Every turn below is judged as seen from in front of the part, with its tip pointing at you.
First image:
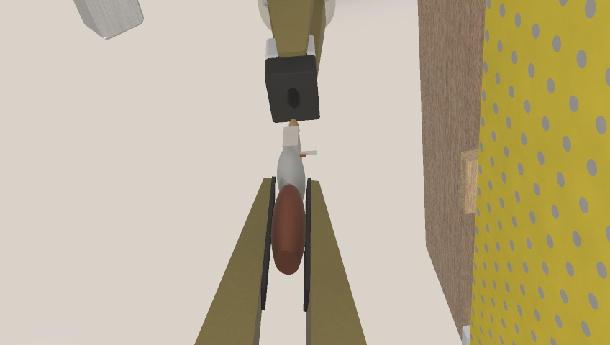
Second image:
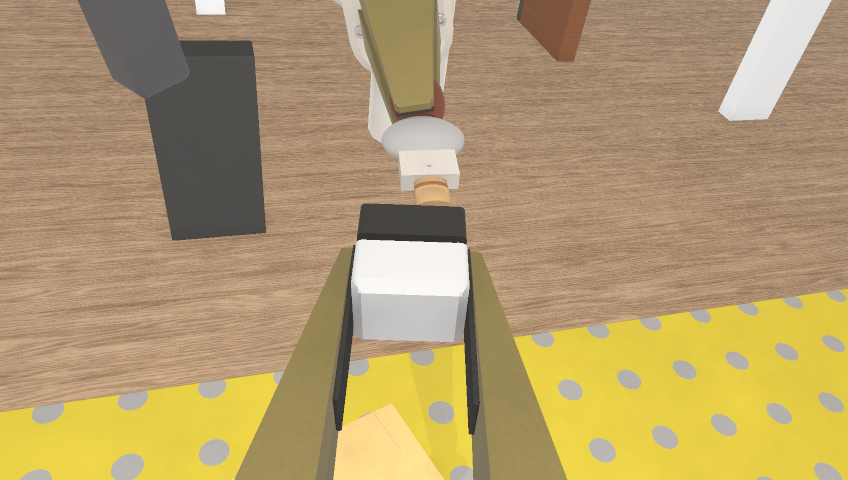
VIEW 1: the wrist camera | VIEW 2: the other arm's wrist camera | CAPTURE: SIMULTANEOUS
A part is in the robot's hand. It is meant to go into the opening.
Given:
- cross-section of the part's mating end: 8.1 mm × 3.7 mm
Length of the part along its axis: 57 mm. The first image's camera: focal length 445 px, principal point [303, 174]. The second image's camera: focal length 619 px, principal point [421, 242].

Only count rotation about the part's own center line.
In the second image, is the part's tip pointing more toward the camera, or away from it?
toward
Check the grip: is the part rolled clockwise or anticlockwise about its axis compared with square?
clockwise
